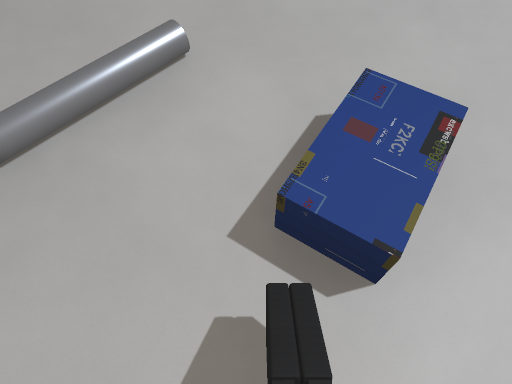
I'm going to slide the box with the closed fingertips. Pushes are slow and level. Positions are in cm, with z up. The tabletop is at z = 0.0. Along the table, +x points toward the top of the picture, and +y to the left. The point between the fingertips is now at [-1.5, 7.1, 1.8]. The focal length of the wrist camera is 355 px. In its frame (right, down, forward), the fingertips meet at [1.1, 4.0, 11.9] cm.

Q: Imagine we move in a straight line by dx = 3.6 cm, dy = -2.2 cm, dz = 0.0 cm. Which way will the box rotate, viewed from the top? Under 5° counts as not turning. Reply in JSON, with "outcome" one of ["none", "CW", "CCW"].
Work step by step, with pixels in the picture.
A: The push goes from [287, 310] to [340, 213].
In the picture, it goes mostly up.
The center of mass is at [370, 167]. Projected to the push's height, it's at [372, 162].
The push's line passes through the center of mass.
Pushing up, through the center of mass, slides it with almost no turn.
Answer: {"outcome": "none"}

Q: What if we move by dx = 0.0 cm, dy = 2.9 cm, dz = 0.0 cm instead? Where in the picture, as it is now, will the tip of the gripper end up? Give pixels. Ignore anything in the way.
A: [200, 310]

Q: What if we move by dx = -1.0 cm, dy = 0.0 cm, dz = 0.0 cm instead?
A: [289, 342]

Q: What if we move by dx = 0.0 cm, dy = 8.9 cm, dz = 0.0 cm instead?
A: [22, 310]
